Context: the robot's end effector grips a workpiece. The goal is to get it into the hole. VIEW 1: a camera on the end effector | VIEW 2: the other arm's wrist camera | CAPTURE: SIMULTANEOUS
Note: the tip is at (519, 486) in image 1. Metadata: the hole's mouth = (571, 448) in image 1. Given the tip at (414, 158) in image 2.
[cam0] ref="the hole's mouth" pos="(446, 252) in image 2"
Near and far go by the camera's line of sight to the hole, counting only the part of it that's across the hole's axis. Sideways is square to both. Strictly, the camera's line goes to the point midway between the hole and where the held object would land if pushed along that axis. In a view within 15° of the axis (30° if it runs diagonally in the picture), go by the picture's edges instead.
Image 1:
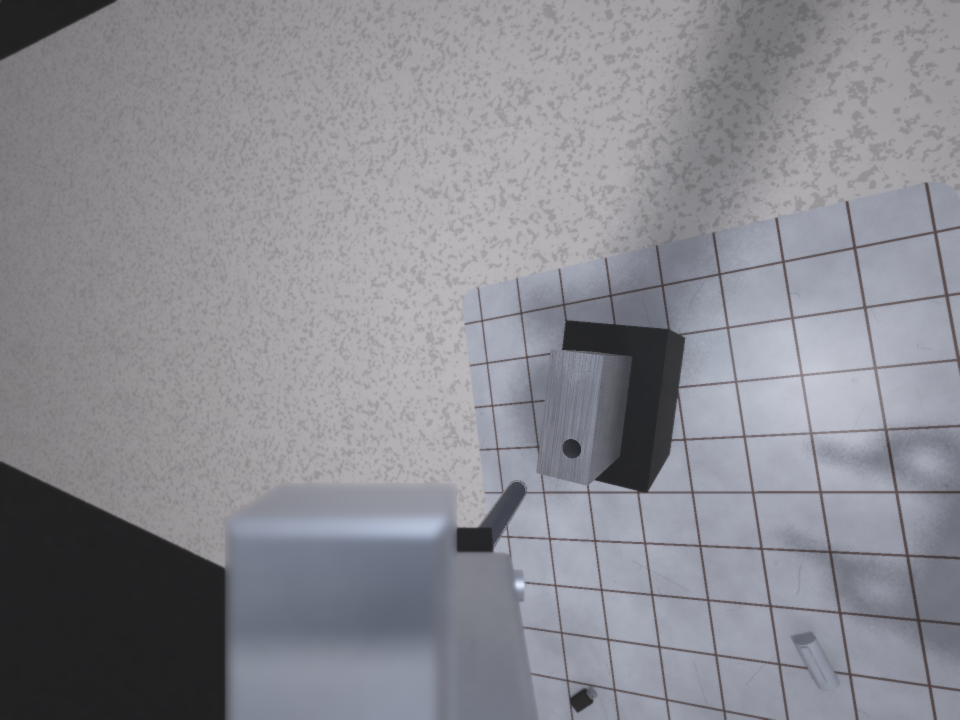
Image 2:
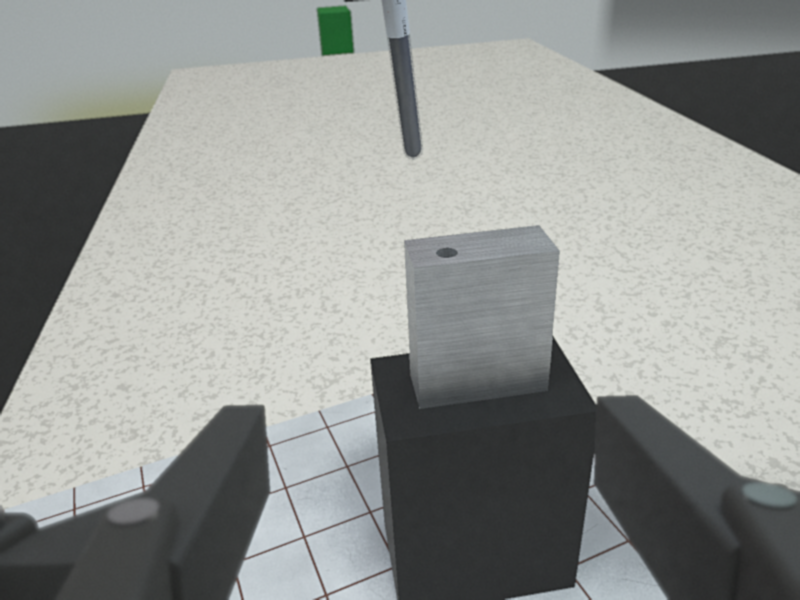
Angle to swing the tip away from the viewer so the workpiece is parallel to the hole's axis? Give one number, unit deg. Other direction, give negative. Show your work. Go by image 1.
Tip at (519, 486)
30 mm back along its center line: (497, 519)
If it were straight, that would be at (486, 507)
The difference has a component of 3.4 px toward the viewer
At about 2.44 px/mm, that's 3.4 / 2.44 = 1.4 mm
Its tail end leans asin(1.4 / 30) = 3° that way, so its tip points away from the viewer
So: -3
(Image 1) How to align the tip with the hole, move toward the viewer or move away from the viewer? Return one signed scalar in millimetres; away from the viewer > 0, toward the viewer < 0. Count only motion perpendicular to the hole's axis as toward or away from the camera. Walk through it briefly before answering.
Image 1: tip at (519, 486), hole at (571, 448)
Image 2: tip at (414, 158), hole at (446, 252)
Let g be the gap along the axis, d the offset away from image 1's camera, and s the offset downward in image 1
s ≈ 2.3 mm
In image 1 it looks 26.3 mm out along the axis: 0.34 g + 0.94 d - 0.01 s = 26.3
In image 2 it looks 37.7 mm out along the axis: 0.89 g + 0.28 d - 0.37 s = 37.7
Solving: g = 38.9 mm, d = 13.9 mm
So: -13.9
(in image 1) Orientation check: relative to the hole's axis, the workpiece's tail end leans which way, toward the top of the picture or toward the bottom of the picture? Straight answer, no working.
Down
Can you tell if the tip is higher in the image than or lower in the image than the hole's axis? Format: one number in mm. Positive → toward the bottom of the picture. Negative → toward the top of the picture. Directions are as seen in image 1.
2.3
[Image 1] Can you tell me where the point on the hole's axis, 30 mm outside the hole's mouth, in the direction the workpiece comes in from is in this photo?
(550, 460)
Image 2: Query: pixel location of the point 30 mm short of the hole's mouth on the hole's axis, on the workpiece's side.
(446, 185)
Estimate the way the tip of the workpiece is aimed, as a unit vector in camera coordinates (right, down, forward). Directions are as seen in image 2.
[0.13, 0.75, 0.65]
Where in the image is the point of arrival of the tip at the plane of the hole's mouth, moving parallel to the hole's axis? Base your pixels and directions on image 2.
(417, 246)
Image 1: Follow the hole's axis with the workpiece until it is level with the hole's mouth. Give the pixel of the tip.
(551, 466)
